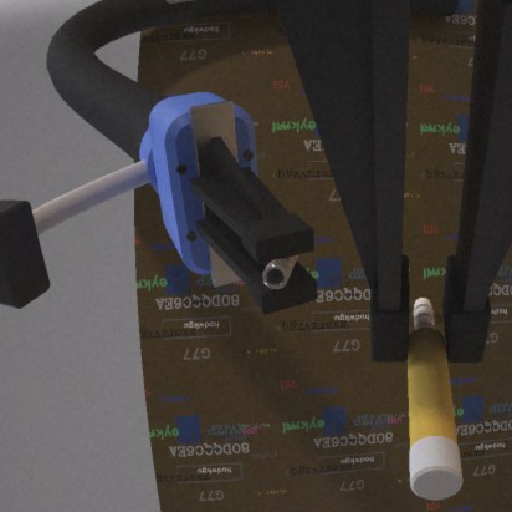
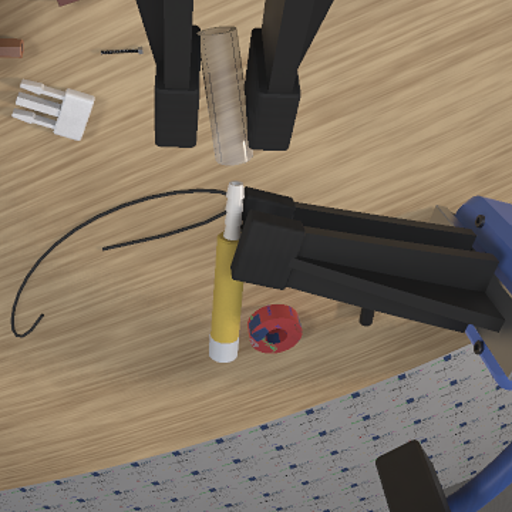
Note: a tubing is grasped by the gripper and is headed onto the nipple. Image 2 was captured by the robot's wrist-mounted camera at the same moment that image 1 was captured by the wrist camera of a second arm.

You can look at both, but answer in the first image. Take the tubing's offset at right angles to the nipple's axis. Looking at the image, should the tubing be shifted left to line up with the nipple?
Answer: No
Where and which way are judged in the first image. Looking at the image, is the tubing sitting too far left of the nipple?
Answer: Yes
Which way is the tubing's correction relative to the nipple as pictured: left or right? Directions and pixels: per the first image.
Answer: Right
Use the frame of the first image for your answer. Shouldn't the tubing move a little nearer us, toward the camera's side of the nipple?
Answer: Yes
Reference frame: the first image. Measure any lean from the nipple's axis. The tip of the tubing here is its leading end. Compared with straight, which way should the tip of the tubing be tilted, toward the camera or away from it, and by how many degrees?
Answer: Away from the camera, 11°
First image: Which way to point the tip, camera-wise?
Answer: Away from the camera.
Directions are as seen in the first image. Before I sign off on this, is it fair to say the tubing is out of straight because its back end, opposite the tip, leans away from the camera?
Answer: Yes
